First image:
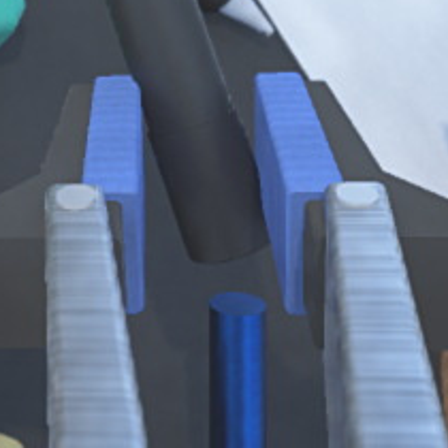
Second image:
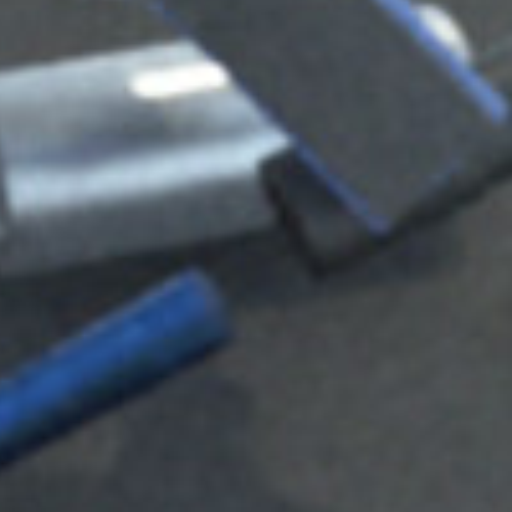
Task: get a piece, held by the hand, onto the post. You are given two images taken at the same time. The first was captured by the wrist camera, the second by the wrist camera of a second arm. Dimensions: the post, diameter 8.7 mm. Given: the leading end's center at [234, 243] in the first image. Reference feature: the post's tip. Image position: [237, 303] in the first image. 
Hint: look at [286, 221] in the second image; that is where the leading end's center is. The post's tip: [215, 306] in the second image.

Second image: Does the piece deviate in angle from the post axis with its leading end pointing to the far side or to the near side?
Near side
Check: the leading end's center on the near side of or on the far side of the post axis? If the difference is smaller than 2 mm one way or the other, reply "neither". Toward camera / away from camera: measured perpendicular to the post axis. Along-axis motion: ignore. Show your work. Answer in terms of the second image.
The second image: leading end at [286, 221], post at [215, 306]
The first image: leading end at [234, 243], post at [237, 303]
Let g be the gap along the axis, d the offset away from the second image's camera, and s the offset downward in the second image
s ≈ -4.1 mm
In the second image it looks 10.7 mm out along the axis: 0.98 g + 0.21 d = 10.7
In the first image it looks -0.5 mm across the axis (right is positive): -1.0 d - 0.09 s = -0.5
Solving: g = 10.7 mm, d = 0.9 mm
So: neither
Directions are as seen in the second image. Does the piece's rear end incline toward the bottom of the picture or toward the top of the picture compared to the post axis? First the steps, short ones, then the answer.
Leading end at [286, 221]
10 mm back along its center line: [372, 179]
If it were straight, that would be at [371, 174]
The difference has a component of 4.5 px toward the bottom of the picture
At about 9.72 px/mm, that's 4.5 / 9.72 = 0.5 mm
Its rear end leans asin(0.5 / 10) = 3° that way, so its leading end points toward the top of the picture
So: Down
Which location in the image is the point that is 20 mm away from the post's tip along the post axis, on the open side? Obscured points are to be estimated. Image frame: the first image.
[237, 175]
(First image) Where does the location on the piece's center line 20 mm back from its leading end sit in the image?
[190, 116]
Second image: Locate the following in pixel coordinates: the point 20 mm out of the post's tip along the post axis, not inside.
[383, 213]
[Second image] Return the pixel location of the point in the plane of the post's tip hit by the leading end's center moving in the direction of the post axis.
[197, 271]
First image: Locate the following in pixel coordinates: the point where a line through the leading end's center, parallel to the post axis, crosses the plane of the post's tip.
[234, 315]
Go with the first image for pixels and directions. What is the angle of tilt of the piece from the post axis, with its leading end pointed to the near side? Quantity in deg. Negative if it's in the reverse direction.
1
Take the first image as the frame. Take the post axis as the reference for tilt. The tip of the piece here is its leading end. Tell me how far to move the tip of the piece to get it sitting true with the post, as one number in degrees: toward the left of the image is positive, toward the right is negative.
19°
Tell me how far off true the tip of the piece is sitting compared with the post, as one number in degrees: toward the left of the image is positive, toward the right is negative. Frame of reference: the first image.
-19°
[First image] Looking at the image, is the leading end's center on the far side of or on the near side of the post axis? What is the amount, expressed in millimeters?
4.1 mm to the near side
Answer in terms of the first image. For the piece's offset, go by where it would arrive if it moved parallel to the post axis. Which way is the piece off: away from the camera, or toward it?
toward
